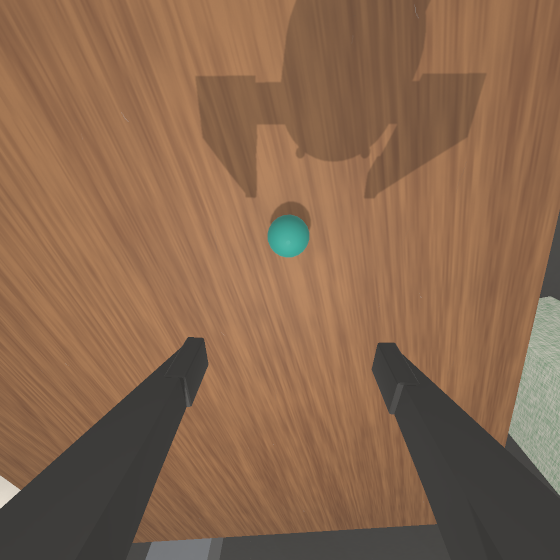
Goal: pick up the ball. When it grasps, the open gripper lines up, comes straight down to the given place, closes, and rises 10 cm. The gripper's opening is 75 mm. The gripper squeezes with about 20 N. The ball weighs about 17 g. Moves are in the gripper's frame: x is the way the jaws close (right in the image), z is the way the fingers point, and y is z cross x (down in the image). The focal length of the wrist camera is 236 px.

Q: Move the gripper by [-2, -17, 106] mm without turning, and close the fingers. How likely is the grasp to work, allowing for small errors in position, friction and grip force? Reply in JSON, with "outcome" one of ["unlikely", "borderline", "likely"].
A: {"outcome": "unlikely"}

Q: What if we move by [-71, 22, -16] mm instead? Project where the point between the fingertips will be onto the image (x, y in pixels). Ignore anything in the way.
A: [126, 413]

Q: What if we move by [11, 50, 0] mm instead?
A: [307, 425]

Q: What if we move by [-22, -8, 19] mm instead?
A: [247, 314]

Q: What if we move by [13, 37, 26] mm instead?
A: [309, 370]

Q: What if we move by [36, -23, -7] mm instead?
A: [385, 321]

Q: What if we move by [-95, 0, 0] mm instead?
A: [83, 348]

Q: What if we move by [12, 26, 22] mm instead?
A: [309, 361]

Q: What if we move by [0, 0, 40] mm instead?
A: [289, 305]
